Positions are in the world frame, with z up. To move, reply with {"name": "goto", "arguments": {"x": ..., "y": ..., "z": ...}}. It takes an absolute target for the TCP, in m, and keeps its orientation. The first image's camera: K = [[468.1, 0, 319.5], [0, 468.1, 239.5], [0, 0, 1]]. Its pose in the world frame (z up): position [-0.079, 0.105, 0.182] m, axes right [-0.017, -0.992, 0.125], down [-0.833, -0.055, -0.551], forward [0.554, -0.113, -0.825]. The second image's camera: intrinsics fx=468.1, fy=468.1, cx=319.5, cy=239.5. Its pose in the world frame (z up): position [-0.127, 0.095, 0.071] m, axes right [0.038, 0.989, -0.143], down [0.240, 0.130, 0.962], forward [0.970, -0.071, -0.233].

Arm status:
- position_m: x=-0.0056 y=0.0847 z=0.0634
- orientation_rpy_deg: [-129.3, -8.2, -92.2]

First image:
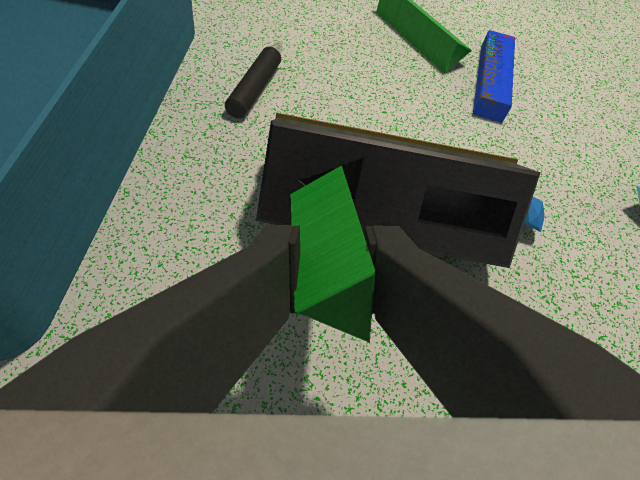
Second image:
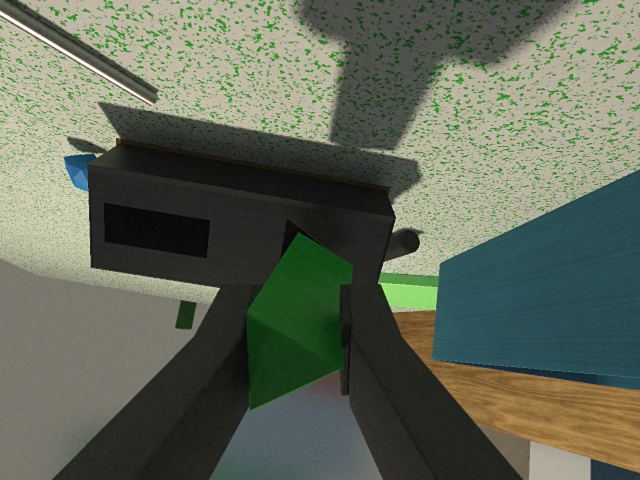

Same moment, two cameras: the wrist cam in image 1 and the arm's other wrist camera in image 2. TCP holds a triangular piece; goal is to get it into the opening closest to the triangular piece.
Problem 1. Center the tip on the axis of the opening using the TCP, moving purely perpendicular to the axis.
{"name": "goto", "arguments": {"x": -0.0053, "y": 0.0795, "z": 0.0647}}

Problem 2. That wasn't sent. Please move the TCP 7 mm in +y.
{"name": "goto", "arguments": {"x": -0.0056, "y": 0.0917, "z": 0.0634}}
